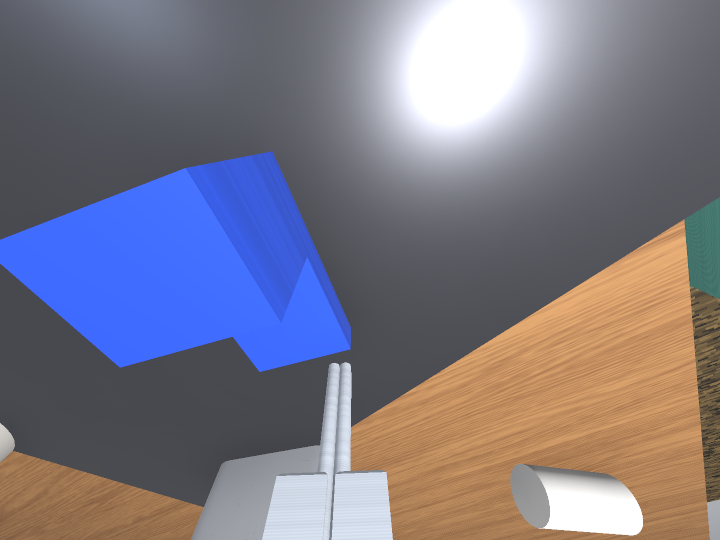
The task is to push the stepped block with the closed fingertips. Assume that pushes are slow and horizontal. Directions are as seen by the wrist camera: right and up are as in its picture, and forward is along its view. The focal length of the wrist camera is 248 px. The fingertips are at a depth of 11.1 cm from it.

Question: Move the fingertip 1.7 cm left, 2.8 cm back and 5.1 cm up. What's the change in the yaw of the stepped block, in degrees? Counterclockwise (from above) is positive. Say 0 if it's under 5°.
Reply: 16

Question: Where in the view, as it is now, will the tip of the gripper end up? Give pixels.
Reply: (283, 252)

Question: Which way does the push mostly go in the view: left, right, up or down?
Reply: up

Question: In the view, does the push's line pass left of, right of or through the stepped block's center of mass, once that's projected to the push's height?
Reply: Right of it

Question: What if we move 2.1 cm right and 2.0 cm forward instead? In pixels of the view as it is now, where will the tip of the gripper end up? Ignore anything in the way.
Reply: (383, 354)

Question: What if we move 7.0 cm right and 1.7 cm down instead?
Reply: (495, 406)
